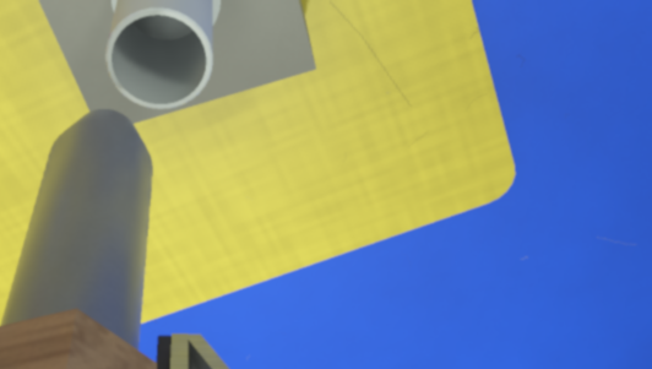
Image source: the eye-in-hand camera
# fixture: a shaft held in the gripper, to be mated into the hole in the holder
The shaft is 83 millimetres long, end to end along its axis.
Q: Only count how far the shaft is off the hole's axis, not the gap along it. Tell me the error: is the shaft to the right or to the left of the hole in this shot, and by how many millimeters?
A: To the left, 8.3 millimeters
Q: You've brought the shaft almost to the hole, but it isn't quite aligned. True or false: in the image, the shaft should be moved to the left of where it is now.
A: False
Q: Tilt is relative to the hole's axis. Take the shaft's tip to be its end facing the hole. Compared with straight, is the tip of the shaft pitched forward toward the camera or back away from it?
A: The tip is pitched back away from the camera.
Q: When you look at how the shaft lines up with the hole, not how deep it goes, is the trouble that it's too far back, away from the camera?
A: Yes
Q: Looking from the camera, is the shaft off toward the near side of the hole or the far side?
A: Far side
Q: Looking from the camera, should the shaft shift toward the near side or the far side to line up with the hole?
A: Near side
